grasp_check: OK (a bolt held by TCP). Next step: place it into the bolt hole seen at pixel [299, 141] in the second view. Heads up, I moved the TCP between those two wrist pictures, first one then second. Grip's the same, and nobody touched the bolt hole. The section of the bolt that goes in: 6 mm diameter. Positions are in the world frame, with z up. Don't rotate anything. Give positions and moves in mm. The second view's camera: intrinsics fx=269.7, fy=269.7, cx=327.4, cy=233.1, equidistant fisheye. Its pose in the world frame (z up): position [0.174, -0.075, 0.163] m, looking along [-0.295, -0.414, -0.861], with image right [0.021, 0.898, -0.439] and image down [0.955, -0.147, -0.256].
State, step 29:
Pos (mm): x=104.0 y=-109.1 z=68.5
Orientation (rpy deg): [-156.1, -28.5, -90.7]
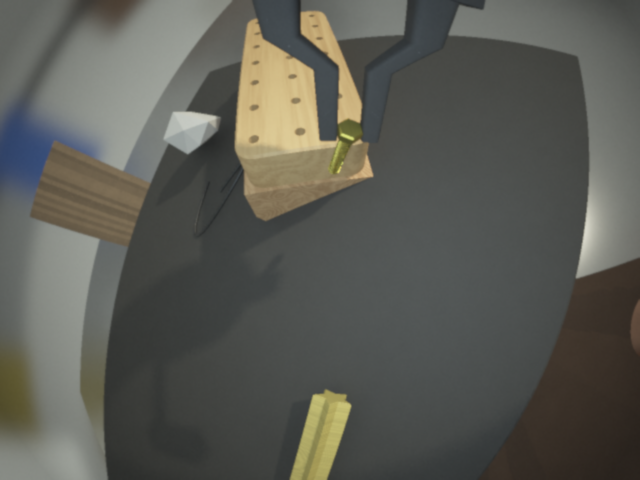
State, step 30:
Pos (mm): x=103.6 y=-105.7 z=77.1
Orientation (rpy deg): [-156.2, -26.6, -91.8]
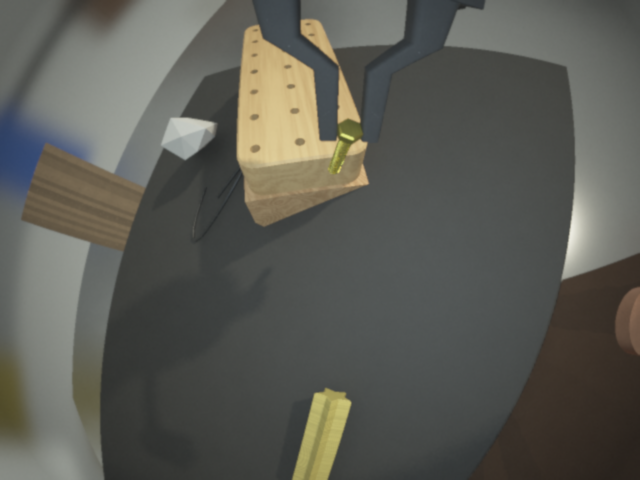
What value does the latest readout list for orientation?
[-156.2, -26.6, -91.8]
